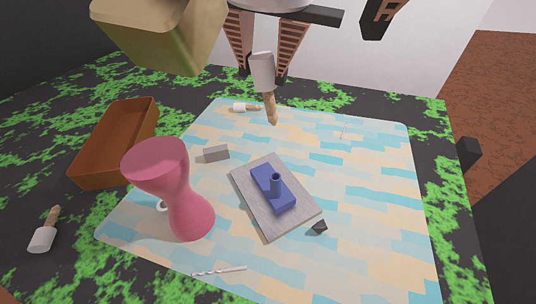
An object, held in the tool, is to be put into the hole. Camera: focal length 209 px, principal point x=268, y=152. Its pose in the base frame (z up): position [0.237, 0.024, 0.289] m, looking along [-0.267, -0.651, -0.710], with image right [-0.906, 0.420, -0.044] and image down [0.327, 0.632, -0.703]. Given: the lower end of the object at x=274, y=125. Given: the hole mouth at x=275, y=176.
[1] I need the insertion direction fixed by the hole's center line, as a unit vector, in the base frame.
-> [0.00, 0.00, -1.00]

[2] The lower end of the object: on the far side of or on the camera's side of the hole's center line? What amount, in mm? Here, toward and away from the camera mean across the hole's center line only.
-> far side, 1.3 mm

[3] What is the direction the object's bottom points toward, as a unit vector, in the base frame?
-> [-0.10, 0.12, -0.99]

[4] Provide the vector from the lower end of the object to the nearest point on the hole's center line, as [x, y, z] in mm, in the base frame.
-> [1.2, 0.8, 0.0]

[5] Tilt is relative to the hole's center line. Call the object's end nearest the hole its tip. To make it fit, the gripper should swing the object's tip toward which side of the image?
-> Left

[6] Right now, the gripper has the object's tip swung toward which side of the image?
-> Right

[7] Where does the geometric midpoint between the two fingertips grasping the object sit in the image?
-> x=262, y=78

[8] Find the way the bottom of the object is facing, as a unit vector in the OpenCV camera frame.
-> [0.18, 0.73, 0.65]

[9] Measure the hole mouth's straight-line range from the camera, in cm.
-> 28.2 cm

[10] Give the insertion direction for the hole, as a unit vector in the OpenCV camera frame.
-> [0.04, 0.70, 0.71]

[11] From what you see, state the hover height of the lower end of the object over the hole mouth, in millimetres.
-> 84.6 mm

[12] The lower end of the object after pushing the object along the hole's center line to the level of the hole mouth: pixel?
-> x=275, y=175
